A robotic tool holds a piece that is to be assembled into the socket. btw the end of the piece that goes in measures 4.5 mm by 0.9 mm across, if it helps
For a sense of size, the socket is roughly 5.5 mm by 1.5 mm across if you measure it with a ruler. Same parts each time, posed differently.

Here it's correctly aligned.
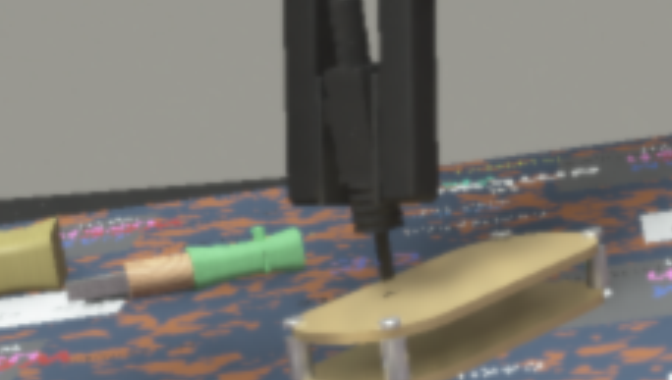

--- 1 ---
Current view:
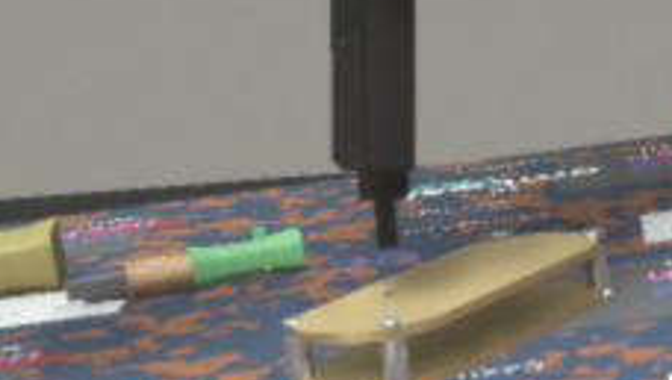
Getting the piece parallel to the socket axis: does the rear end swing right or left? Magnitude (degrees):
left, 4.9°

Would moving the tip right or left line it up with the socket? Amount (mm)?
left, 1.0 mm

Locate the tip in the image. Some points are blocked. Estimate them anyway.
x=387, y=248

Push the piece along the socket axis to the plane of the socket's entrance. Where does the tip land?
x=393, y=293

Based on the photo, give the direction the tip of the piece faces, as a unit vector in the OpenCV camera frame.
[0.06, 0.94, 0.33]

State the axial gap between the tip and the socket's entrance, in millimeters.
9.8 mm

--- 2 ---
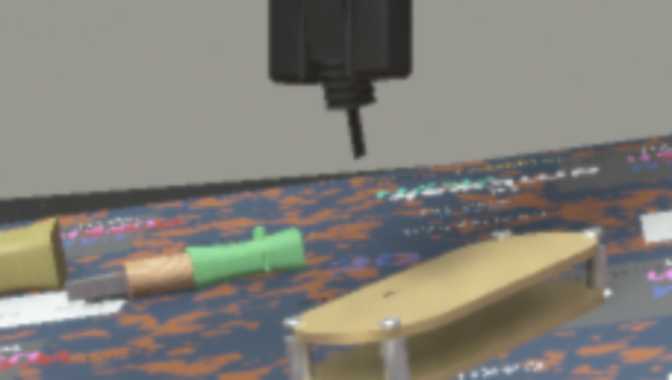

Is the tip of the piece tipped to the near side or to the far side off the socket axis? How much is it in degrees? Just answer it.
far side, 2.7°

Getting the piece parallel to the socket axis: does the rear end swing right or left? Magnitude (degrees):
right, 0.6°

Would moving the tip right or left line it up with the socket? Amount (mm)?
right, 1.9 mm

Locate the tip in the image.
x=359, y=157

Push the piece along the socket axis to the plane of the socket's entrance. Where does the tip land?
x=379, y=293

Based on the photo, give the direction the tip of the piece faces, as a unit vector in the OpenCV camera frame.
[0.15, 0.94, 0.31]

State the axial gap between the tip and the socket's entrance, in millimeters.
28.7 mm

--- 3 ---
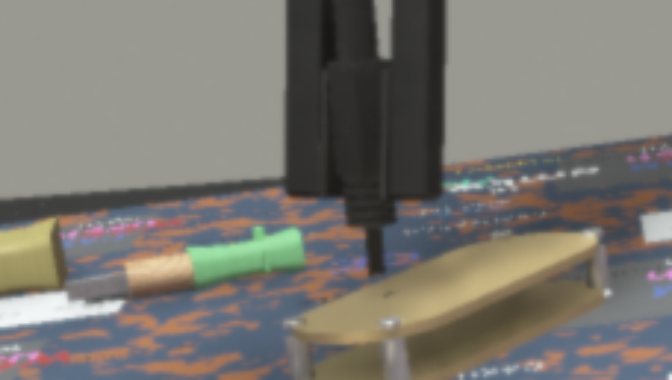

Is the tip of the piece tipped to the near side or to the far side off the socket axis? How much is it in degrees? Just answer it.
far side, 3.3°

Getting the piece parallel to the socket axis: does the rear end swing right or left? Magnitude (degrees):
left, 3.9°

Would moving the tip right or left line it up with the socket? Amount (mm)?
right, 2.1 mm

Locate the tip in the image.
x=375, y=274

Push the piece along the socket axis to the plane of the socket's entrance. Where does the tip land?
x=378, y=294

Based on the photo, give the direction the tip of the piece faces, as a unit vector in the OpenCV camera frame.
[0.07, 0.94, 0.32]

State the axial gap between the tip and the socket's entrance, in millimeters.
4.2 mm

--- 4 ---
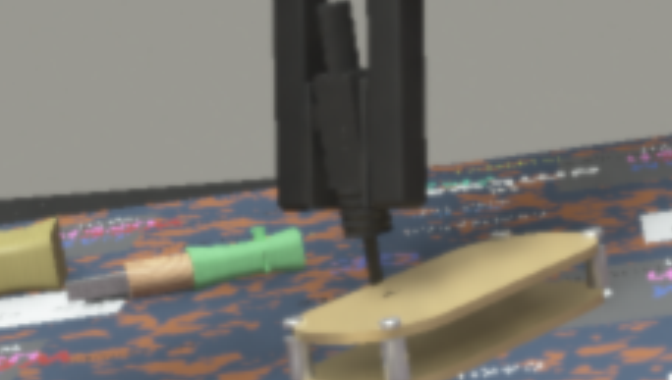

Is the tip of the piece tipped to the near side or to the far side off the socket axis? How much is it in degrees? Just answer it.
0.0°

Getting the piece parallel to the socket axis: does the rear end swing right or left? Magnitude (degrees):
0.0°

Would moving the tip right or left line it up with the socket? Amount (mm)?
right, 2.4 mm

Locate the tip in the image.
x=376, y=284

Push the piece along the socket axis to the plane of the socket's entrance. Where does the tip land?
x=377, y=292

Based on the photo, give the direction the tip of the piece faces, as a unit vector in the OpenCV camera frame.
[0.14, 0.95, 0.27]

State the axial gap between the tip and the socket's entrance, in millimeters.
1.8 mm

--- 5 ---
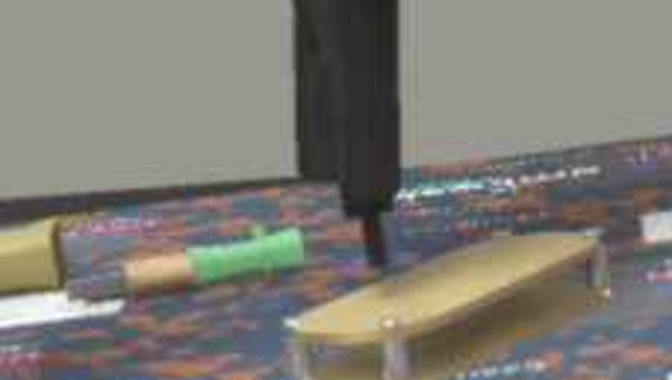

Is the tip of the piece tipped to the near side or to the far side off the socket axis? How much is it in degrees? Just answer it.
near side, 4.8°

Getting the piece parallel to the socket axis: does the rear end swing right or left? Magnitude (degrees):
right, 1.5°

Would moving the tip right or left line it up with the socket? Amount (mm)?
right, 1.4 mm

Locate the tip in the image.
x=378, y=266

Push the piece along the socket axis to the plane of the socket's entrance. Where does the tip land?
x=382, y=294

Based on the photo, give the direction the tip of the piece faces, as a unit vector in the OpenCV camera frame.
[0.17, 0.97, 0.18]

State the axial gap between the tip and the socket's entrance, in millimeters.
6.0 mm

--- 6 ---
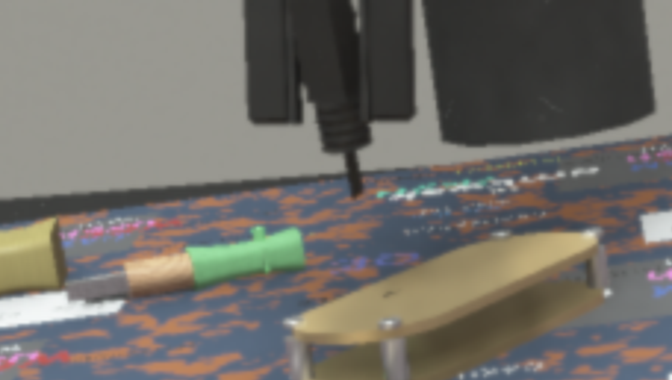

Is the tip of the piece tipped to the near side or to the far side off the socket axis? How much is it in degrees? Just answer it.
far side, 8.9°

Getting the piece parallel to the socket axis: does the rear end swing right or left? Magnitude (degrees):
right, 2.0°

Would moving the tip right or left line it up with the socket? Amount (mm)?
right, 3.5 mm

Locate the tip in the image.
x=357, y=196

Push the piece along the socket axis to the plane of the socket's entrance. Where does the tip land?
x=372, y=296

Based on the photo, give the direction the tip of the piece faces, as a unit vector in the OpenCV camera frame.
[0.17, 0.90, 0.41]

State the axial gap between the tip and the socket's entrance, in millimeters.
21.3 mm

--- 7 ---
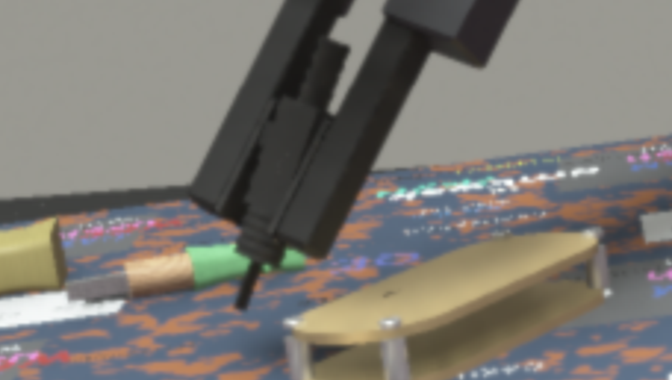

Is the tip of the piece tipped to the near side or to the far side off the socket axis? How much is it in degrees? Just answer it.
near side, 4.5°

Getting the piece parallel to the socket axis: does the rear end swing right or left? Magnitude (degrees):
left, 29.0°

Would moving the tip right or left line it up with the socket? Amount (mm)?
right, 31.4 mm

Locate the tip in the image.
x=238, y=309

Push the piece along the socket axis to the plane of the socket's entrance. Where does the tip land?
x=239, y=316

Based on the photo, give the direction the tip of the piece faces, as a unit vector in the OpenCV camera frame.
[-0.35, 0.92, 0.15]

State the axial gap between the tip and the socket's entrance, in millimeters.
1.5 mm
